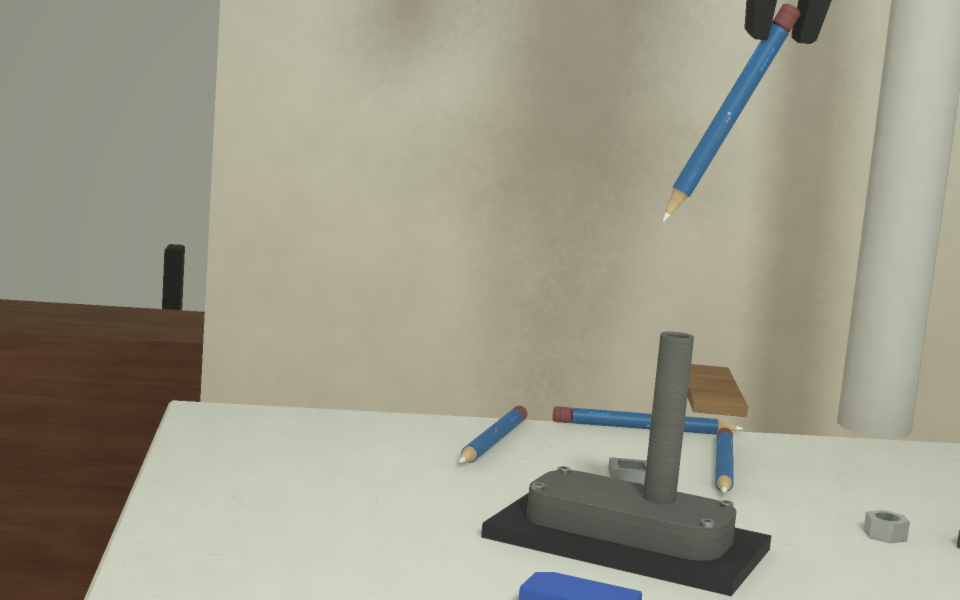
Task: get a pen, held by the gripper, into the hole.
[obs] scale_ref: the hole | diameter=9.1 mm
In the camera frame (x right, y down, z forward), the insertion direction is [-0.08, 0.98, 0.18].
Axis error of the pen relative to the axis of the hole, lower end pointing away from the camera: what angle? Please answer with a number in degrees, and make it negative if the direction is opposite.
-9

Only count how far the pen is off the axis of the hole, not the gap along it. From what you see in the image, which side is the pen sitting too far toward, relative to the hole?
The left

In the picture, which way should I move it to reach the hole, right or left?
right

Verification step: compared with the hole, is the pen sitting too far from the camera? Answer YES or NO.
YES

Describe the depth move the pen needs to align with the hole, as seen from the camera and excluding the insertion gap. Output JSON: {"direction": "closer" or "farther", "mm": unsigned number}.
{"direction": "closer", "mm": 27.5}

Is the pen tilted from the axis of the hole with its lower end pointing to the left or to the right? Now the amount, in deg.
25 degrees left

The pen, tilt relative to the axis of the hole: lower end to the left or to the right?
left

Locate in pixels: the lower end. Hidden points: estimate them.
[663, 220]

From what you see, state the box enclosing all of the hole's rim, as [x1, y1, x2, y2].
[665, 332, 689, 337]

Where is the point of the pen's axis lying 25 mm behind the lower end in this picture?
[696, 166]

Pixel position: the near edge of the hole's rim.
[677, 337]

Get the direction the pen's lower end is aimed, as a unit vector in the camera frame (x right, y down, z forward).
[-0.51, 0.86, 0.08]

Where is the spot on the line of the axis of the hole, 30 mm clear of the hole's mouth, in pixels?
[685, 258]

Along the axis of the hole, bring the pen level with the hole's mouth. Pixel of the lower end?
[653, 319]
